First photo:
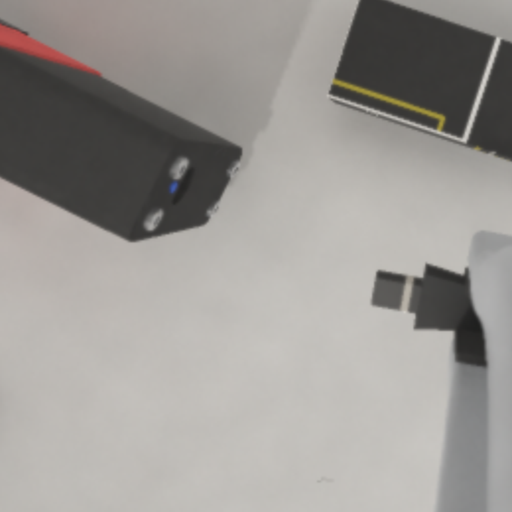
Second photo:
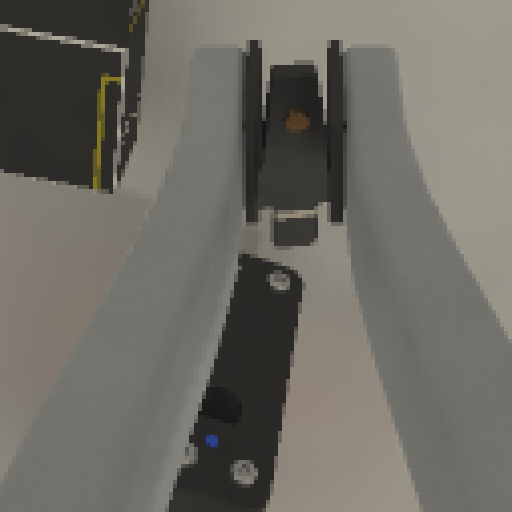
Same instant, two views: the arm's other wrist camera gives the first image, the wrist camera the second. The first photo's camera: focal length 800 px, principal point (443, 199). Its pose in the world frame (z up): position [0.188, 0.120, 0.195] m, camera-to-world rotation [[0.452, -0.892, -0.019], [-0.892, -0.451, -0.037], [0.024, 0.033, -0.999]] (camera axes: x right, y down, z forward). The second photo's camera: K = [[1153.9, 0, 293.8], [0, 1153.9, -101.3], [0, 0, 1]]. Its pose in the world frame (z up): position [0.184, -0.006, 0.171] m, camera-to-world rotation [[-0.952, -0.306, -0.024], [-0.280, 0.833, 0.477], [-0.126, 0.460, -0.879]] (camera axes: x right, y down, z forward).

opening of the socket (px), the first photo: (183, 186)
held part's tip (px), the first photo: (373, 287)
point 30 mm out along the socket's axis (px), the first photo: (326, 257)
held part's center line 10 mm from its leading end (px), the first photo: (425, 296)
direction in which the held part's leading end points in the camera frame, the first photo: [-0.98, -0.18, -0.03]
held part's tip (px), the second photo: (294, 237)
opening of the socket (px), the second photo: (219, 407)
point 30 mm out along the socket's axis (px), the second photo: (267, 286)
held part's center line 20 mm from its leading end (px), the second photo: (294, 132)
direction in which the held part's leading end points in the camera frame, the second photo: [0.00, 0.89, 0.47]
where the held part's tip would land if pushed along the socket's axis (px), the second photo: (226, 406)
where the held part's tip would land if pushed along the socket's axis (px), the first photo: (181, 191)

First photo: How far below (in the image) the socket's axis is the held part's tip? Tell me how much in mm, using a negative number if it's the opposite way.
1

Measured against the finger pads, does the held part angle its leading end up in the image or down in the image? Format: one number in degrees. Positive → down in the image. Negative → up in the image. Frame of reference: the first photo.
0

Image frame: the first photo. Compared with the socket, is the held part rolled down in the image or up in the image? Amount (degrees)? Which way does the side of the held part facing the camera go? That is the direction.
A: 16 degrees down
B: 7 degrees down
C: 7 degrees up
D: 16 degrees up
A

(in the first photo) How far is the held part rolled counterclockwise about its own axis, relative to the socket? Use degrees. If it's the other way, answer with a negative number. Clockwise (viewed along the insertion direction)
16

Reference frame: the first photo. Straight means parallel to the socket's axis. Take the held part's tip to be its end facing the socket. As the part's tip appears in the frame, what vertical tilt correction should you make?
Tip tilted up

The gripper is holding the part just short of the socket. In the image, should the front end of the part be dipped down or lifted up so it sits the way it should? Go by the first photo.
up

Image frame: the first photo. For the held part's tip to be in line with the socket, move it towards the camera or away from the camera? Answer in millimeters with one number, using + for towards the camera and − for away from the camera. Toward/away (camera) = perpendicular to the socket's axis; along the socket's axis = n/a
1
